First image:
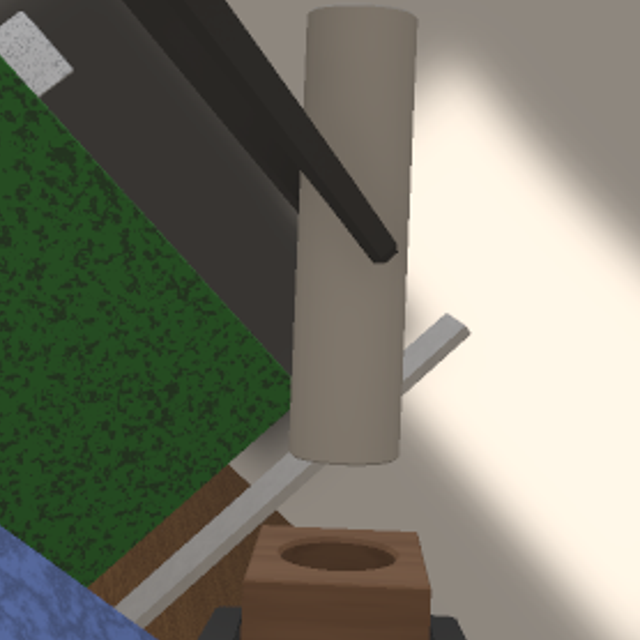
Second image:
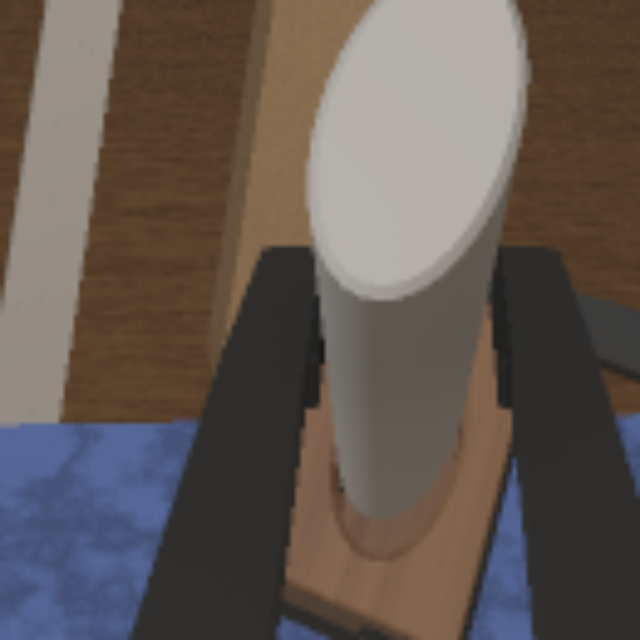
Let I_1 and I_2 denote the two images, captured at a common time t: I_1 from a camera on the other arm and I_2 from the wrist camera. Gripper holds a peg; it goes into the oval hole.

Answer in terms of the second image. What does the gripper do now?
It's lined up and straight, so slide it straight in.
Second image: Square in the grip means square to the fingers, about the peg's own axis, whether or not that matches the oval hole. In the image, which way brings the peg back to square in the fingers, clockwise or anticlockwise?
anticlockwise
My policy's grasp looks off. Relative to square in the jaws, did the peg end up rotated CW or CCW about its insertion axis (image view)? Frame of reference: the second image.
CW
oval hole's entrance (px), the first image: x=338, y=553
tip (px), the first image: x=343, y=456
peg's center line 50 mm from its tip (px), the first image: x=353, y=221
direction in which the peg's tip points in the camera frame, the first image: [-0.04, 1.00, 0.00]
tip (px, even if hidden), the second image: x=404, y=400
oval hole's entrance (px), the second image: x=401, y=437
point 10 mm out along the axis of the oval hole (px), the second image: x=402, y=421
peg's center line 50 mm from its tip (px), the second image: x=410, y=285
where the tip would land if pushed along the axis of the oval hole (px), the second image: x=402, y=434
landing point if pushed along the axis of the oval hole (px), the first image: x=339, y=553
